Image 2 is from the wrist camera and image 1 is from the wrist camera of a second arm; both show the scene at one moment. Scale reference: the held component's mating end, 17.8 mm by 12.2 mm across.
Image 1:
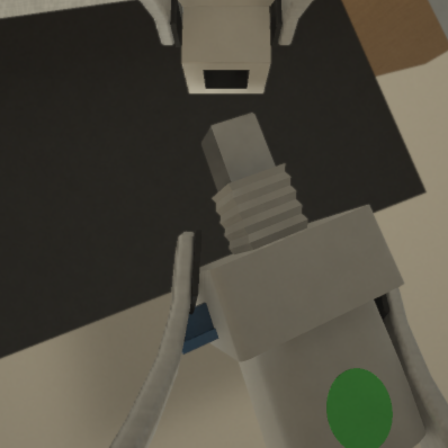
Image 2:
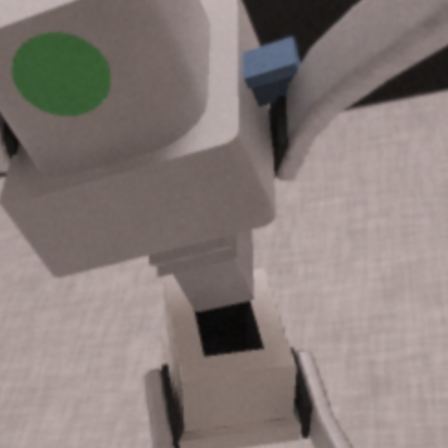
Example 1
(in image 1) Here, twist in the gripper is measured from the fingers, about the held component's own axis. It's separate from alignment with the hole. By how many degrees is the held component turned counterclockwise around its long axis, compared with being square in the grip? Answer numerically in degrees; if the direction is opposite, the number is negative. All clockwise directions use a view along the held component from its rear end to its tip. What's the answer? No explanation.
-4

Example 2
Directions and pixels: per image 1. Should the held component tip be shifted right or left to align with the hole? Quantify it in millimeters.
0.1 mm right

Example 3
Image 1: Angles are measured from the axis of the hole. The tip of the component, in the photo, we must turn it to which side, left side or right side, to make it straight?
right

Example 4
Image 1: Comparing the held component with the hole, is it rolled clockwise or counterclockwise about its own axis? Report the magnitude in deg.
12° clockwise

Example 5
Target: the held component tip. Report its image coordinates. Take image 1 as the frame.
[226, 127]

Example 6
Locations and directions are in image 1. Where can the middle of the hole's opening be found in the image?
[226, 79]

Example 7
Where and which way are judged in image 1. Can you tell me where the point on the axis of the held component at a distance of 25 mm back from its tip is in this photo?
[259, 217]

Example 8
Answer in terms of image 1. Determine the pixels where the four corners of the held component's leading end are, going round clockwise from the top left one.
[211, 125], [252, 112], [238, 129], [201, 141]

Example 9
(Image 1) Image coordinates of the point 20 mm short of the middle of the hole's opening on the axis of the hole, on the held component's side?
[226, 150]

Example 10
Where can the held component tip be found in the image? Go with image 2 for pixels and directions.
[226, 273]

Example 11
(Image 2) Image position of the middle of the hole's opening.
[226, 320]

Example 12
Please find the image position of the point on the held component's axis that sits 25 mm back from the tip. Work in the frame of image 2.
[179, 186]

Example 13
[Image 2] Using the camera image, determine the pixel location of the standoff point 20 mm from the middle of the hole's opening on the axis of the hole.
[225, 250]

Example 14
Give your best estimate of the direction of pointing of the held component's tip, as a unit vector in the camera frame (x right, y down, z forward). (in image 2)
[0.39, 0.70, 0.59]

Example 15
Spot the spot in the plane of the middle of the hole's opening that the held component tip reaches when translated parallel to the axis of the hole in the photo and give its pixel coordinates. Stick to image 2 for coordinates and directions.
[226, 320]

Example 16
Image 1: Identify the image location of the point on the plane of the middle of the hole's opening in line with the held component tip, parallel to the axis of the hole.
[226, 79]
